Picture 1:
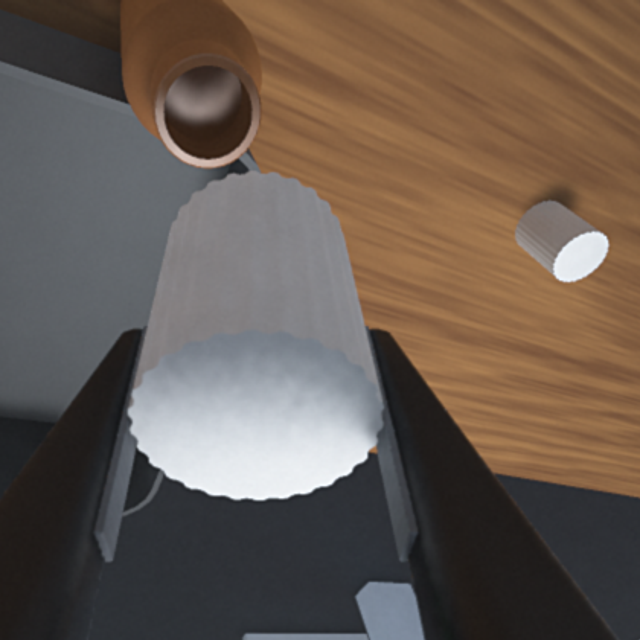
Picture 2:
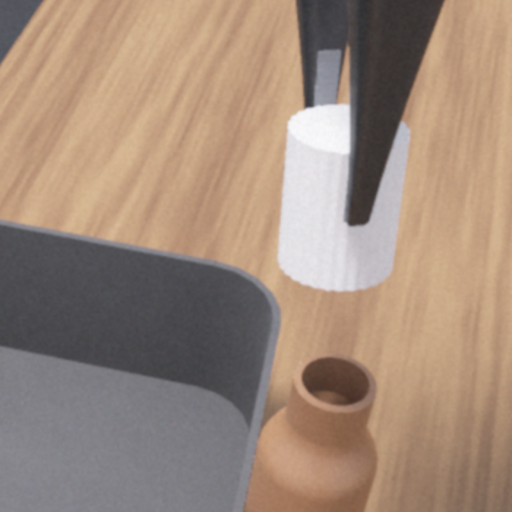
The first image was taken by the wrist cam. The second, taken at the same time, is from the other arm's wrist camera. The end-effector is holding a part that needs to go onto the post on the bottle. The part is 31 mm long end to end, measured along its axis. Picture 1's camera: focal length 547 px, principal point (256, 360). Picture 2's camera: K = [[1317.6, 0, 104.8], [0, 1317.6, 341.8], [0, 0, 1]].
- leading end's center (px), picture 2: (334, 262)
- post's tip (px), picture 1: (208, 115)
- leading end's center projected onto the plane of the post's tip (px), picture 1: (217, 156)
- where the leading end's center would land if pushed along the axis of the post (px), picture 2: (306, 387)
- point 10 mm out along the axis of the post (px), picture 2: (343, 350)
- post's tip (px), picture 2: (335, 381)
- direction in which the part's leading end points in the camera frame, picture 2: [0.00, 0.84, 0.55]
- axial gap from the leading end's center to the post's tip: 38.4 mm
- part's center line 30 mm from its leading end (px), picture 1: (256, 420)
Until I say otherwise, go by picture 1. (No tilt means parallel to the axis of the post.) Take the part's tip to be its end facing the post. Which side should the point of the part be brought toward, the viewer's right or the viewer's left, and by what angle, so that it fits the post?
The viewer's left, 11°
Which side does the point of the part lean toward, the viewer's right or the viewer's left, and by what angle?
The viewer's right, 11°
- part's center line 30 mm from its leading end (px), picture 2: (348, 132)
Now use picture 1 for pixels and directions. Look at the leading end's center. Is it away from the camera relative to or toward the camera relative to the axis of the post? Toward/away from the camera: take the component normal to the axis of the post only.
away
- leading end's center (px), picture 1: (256, 256)
